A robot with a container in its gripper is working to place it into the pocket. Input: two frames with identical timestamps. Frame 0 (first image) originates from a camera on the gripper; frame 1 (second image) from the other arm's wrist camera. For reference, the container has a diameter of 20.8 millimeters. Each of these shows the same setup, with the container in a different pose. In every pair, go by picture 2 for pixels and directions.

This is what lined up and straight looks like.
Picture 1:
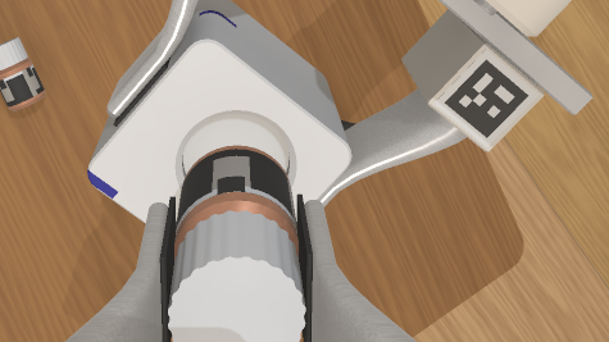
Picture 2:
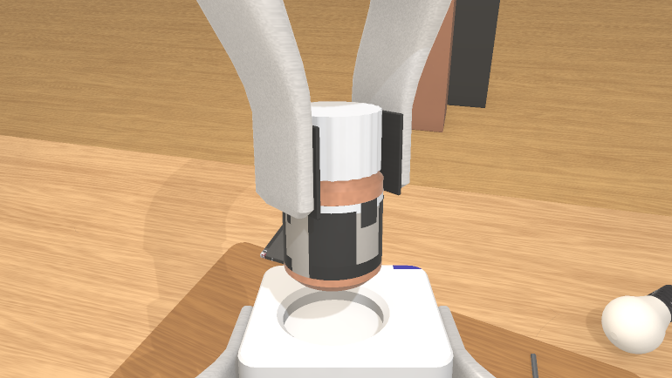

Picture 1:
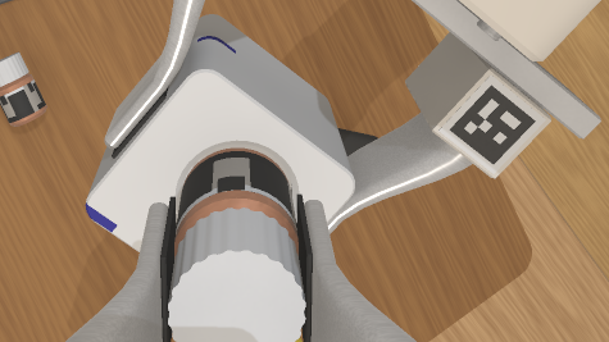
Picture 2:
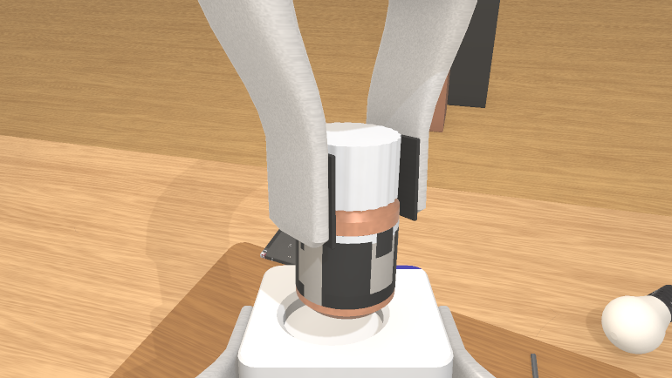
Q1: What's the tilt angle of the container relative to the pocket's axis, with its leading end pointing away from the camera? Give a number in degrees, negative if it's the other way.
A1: 2
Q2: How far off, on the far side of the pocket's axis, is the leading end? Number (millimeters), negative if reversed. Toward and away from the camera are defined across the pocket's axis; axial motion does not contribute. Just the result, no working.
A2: -2.8
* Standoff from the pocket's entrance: 5.3 mm

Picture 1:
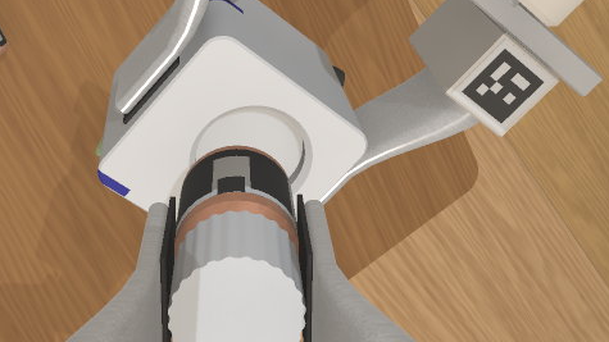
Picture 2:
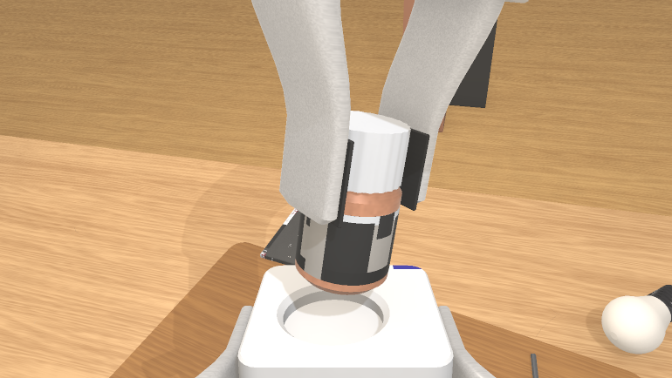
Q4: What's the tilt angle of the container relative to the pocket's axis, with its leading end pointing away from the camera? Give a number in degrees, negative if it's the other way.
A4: 2
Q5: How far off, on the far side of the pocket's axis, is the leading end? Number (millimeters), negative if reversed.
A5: 3.8
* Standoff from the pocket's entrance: 6.9 mm

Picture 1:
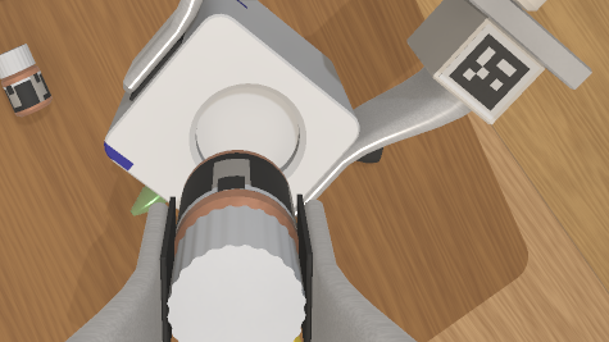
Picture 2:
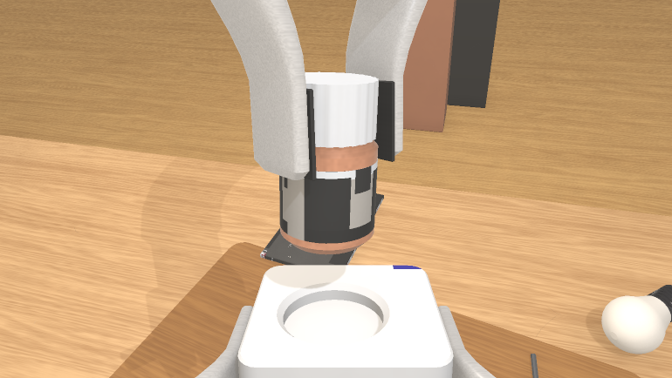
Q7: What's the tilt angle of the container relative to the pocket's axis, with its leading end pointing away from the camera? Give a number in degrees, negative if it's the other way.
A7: 2
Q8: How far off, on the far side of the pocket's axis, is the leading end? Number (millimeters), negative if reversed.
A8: 5.6
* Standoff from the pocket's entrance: 15.1 mm

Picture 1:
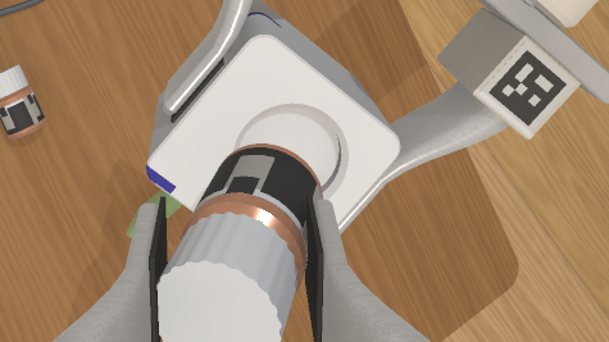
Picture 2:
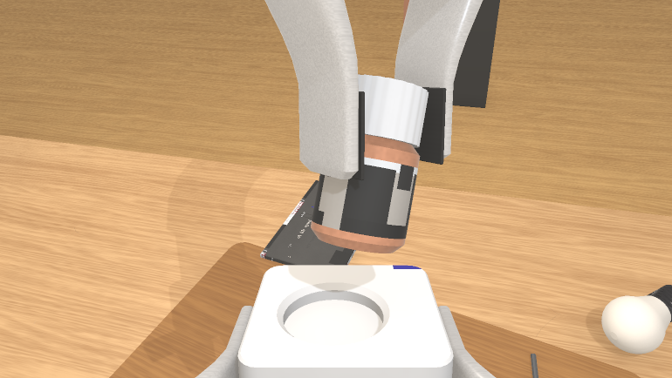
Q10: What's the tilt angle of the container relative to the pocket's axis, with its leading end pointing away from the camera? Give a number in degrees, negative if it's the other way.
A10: -17
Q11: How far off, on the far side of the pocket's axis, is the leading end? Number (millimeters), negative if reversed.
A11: 2.9
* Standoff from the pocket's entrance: 14.5 mm

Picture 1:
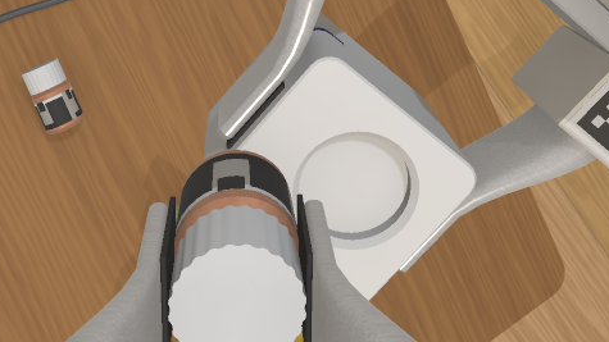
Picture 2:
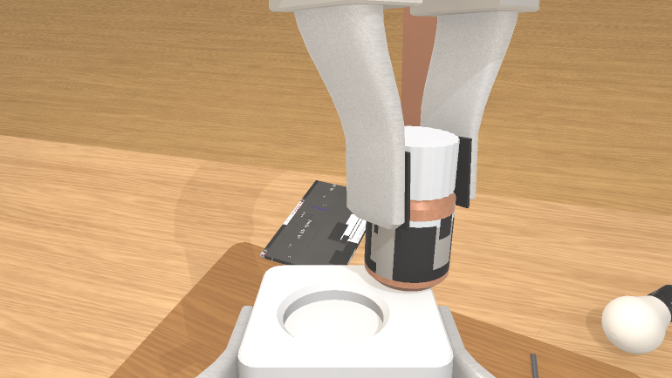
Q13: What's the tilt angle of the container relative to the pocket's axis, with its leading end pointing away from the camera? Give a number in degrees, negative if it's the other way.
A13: 2
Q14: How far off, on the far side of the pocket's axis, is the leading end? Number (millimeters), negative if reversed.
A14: 16.2
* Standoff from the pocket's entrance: 1.1 mm
